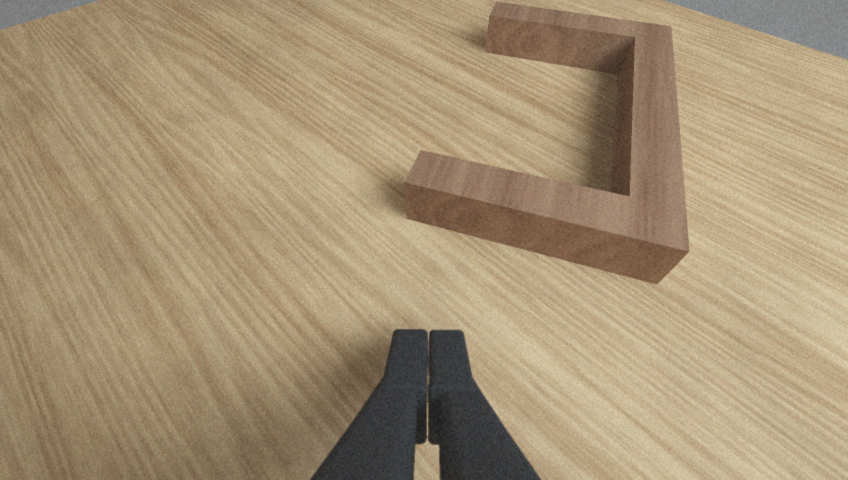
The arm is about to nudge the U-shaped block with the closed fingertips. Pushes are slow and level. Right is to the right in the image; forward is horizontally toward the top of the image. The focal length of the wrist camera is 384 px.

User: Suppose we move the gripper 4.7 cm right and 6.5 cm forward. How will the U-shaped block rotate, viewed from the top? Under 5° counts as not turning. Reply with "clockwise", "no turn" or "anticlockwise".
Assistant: no turn

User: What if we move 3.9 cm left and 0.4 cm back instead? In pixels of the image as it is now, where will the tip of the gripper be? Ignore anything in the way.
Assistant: (287, 366)

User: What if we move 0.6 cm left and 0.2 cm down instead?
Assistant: (407, 354)
